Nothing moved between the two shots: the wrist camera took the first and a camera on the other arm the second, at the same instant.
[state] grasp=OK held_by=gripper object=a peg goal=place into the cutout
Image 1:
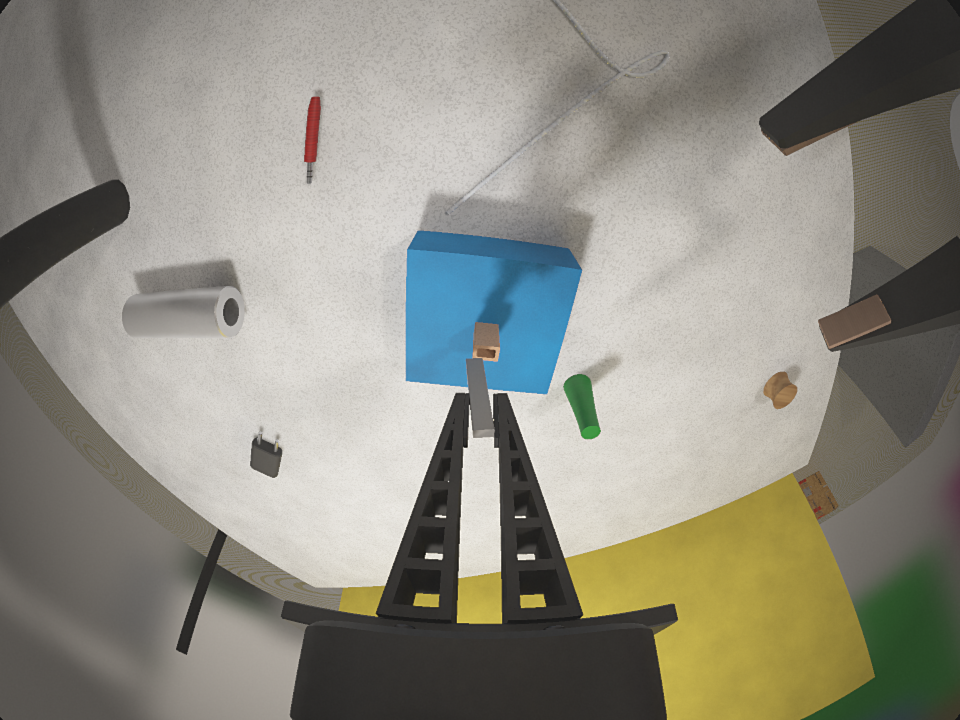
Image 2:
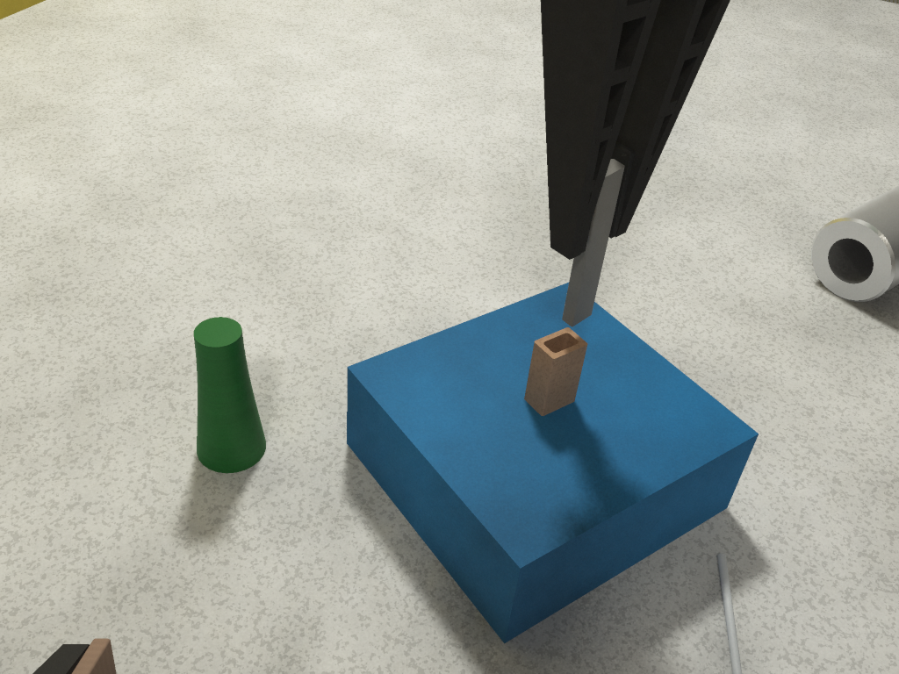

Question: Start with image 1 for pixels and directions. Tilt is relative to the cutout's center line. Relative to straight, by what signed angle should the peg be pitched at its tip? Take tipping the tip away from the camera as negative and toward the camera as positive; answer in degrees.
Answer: +3.5°
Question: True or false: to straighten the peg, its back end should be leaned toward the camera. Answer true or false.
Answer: false
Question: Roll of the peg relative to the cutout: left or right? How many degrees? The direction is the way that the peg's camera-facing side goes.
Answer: 6.5 degrees left
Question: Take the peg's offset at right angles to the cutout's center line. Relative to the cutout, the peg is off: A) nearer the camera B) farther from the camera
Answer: B
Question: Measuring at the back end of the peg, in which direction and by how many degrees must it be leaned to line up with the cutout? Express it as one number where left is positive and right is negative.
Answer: +5.2°
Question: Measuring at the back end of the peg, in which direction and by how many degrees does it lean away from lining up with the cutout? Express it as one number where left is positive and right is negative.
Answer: -5.2°
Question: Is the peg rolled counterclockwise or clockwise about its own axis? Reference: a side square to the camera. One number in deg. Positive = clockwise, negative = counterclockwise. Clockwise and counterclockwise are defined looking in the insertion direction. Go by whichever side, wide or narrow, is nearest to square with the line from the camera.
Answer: 5.8
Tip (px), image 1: (474, 361)
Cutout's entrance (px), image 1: (486, 353)
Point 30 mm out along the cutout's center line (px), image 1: (486, 391)
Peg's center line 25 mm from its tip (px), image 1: (478, 391)
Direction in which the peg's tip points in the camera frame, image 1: [-0.08, -0.55, 0.83]
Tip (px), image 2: (576, 316)
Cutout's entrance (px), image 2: (561, 342)
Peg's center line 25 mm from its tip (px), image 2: (590, 251)
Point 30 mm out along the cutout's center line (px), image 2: (578, 259)
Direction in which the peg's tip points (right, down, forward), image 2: [-0.05, 0.69, 0.72]
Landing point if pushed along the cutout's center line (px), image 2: (573, 333)
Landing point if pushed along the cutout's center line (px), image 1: (474, 354)
